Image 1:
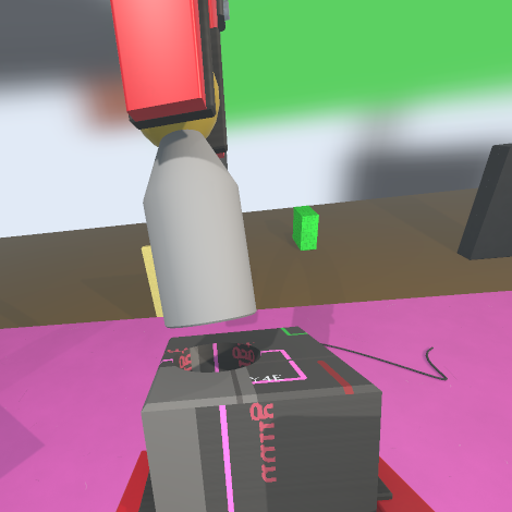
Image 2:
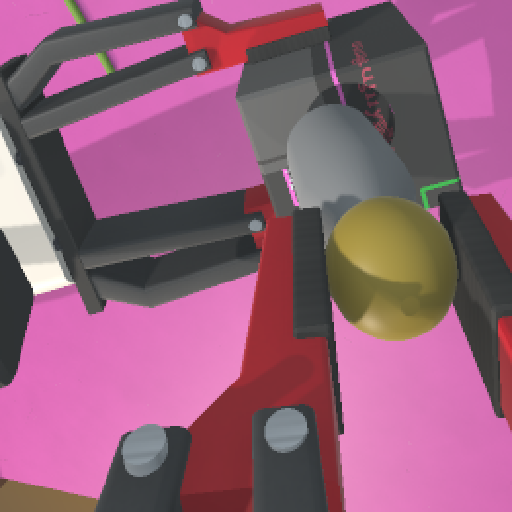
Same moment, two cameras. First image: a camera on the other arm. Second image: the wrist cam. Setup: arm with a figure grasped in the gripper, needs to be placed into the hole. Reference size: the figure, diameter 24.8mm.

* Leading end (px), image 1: [210, 319]
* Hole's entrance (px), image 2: [349, 126]
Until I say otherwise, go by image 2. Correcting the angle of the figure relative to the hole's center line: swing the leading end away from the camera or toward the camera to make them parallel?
Toward
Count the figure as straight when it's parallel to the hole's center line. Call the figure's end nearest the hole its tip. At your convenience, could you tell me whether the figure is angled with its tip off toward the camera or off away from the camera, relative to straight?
Away
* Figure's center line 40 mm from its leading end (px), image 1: [185, 166]
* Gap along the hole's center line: 12.2 mm
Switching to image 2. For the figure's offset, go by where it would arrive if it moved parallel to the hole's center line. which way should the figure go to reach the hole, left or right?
right
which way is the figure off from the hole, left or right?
left
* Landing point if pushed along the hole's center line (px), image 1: [214, 362]
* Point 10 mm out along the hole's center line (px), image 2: [353, 142]
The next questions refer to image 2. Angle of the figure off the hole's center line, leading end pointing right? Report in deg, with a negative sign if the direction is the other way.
-7
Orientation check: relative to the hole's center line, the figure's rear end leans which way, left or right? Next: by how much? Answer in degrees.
Right, 7°
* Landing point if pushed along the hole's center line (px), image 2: [329, 129]
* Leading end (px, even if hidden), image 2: [332, 148]
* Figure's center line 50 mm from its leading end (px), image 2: [381, 247]
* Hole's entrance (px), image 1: [216, 355]
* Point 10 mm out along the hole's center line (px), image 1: [213, 322]
